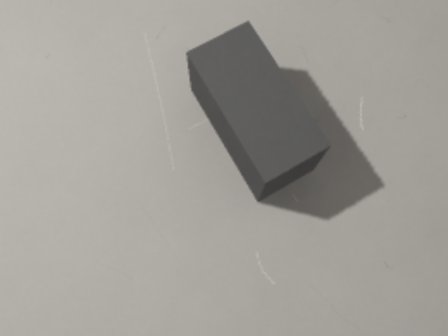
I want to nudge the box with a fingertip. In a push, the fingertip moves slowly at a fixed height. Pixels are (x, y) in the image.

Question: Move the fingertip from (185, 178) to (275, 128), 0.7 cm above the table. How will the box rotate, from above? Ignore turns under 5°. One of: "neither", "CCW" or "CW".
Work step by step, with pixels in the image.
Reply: In the image, it goes mostly right.
The center of mass is at (253, 114). Projected to the push's height, it's at (251, 125).
The push's line passes below the center of mass.
Pushing right, below the center of mass, turns it counterclockwise.
Answer: CCW
